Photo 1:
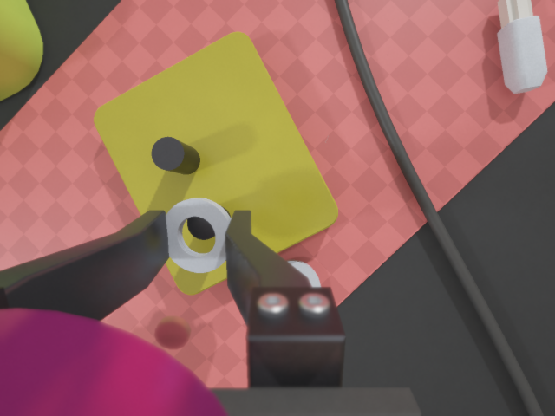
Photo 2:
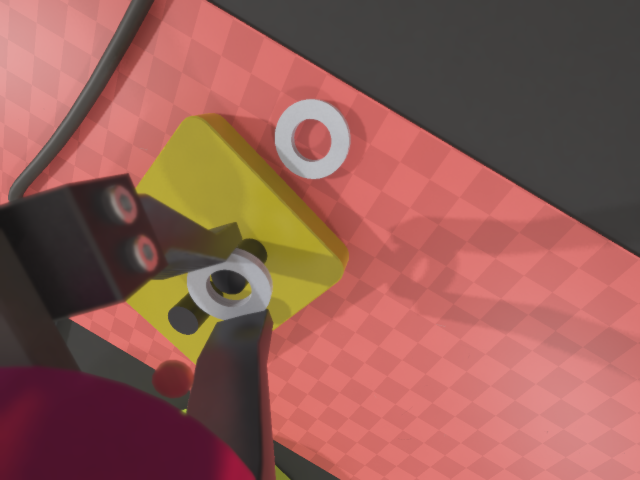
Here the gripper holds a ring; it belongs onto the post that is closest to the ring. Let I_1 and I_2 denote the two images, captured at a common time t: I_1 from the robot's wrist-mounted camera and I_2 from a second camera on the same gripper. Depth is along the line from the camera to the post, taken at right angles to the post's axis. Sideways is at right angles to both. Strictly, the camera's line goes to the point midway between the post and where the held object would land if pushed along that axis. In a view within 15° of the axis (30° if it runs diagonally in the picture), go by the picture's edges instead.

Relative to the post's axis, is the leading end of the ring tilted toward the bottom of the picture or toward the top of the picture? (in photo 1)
up

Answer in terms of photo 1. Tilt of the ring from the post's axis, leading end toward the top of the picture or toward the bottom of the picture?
up

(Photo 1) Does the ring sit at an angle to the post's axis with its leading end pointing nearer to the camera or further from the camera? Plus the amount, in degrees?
nearer, 10 deg

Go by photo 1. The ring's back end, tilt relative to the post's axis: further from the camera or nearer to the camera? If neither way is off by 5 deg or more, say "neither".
further

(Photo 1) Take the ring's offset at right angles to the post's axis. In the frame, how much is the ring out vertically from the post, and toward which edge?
4.3 mm, toward the bottom edge

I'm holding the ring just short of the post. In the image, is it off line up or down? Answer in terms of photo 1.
down
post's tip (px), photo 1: (203, 223)
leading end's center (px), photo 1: (200, 234)
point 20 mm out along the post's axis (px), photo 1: (188, 226)
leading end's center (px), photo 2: (232, 282)
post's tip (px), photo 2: (228, 278)
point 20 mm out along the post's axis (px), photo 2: (202, 305)
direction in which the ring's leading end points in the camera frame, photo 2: [0.07, -0.51, 0.86]
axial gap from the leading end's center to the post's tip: 4.8 mm
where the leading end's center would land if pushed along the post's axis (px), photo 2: (237, 276)
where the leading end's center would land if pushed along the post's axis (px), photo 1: (203, 233)
